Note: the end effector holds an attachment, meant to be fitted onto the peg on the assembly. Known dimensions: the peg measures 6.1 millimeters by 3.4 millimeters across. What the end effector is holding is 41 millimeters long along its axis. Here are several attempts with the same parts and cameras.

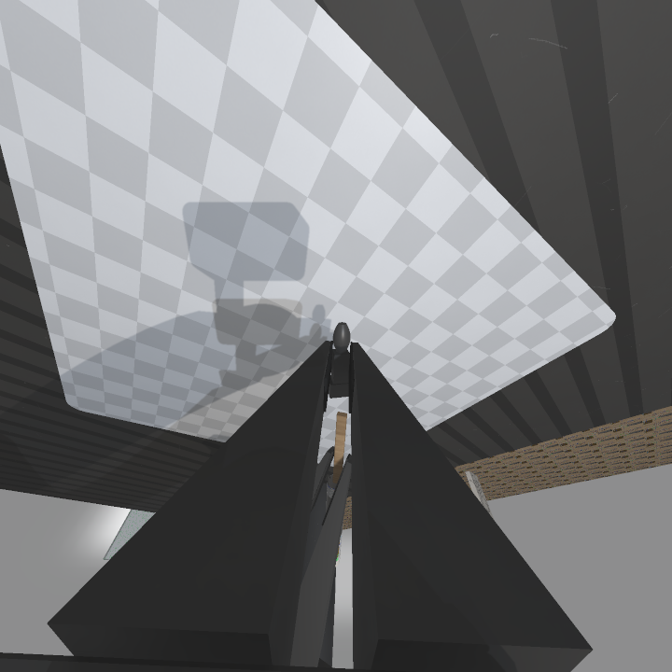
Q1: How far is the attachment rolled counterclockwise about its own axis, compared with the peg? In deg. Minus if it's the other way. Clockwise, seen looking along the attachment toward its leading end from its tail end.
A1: 24
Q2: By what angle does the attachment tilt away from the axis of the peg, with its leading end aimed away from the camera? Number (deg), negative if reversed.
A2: 1
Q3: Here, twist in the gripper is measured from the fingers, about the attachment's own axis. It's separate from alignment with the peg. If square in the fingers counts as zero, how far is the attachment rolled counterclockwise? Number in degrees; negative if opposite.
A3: 13
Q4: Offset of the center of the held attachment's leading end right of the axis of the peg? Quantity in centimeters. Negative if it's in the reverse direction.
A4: -0.26
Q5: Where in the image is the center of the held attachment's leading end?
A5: (339, 392)
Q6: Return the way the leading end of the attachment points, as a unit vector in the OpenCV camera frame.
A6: [-0.05, 0.93, 0.36]
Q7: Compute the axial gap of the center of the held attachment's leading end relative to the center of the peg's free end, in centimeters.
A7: 1.61 cm

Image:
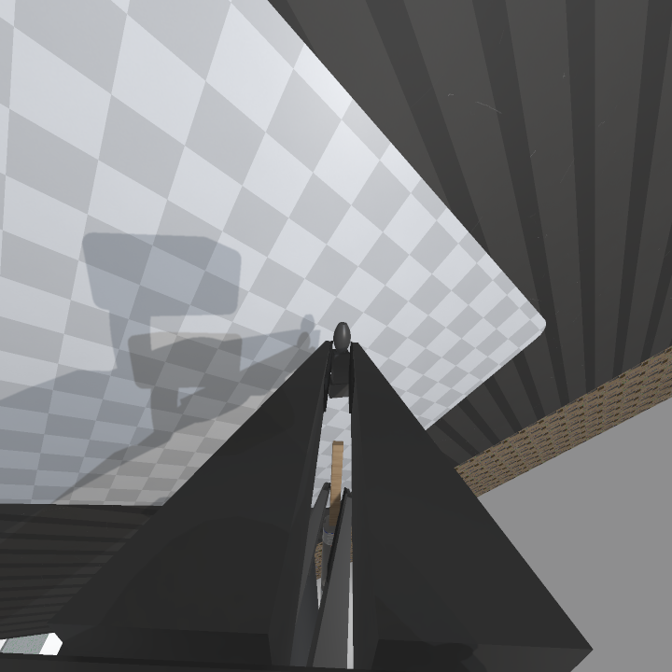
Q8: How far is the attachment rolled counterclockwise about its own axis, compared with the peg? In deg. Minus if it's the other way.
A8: 12
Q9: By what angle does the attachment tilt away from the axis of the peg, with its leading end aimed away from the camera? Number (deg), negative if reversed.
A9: 7
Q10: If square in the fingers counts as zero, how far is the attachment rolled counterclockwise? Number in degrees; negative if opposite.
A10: 14
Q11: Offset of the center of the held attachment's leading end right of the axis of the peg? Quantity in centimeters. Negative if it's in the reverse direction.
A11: -0.11
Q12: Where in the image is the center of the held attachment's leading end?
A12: (338, 392)
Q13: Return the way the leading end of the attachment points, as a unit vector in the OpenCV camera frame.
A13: [-0.06, 0.93, 0.36]
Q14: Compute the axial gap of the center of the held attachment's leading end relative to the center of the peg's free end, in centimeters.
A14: 2.46 cm

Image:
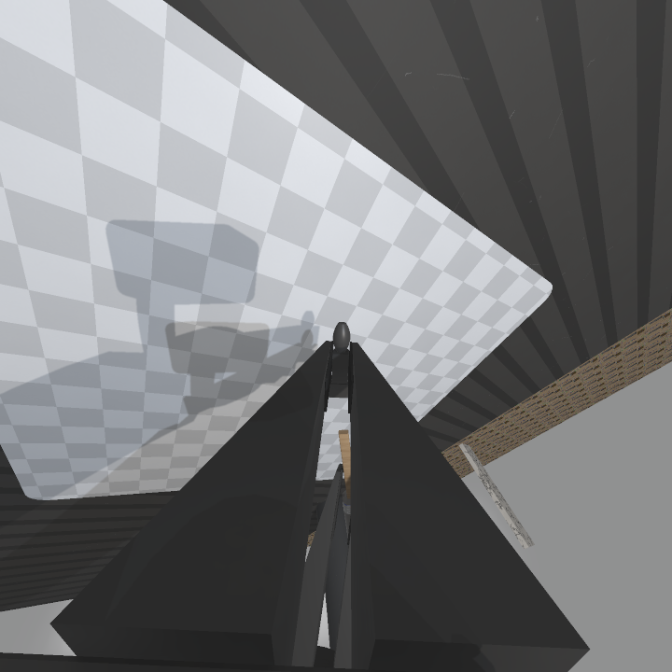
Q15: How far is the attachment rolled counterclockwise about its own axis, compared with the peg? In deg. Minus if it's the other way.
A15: 0
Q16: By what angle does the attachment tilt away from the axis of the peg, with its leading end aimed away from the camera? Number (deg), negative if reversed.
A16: 1
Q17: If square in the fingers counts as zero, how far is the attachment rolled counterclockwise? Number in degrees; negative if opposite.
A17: 0
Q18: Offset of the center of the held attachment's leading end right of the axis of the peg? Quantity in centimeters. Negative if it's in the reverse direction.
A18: 0.03
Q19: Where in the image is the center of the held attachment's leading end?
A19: (339, 393)
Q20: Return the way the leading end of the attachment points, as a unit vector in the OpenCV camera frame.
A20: [-0.05, 0.94, 0.34]
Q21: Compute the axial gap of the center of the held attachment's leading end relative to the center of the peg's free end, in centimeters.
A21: 2.88 cm

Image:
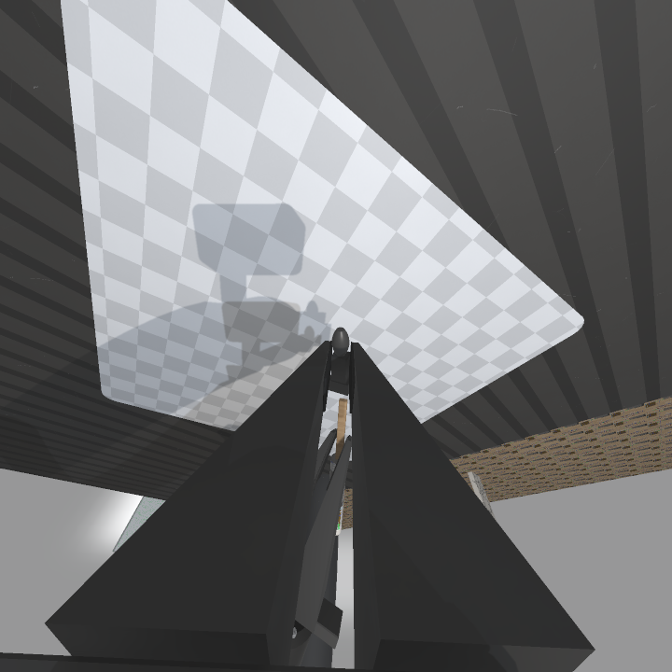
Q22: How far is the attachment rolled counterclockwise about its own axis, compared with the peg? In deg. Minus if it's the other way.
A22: -8
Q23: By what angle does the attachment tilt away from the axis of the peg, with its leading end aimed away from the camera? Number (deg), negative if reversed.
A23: 14
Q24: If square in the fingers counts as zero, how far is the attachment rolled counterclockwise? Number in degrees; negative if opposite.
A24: -19
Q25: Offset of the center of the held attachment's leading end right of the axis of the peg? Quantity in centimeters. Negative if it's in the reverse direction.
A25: -0.21
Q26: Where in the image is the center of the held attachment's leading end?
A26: (340, 387)
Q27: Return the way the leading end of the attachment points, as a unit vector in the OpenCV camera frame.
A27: [-0.01, 0.82, 0.58]
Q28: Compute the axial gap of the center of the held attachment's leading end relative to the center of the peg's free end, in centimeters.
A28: 2.61 cm
